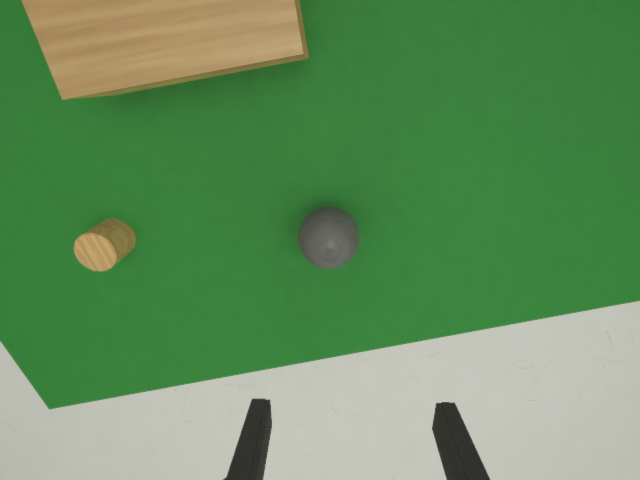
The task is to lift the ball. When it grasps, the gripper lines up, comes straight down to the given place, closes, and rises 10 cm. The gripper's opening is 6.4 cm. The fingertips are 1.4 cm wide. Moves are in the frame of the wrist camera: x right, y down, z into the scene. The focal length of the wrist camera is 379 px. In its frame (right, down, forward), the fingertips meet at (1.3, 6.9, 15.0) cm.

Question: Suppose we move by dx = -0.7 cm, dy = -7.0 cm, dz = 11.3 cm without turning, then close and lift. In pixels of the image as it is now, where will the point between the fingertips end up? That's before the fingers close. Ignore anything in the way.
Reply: (328, 238)

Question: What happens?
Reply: It's held firmly, and lifts cleanly.
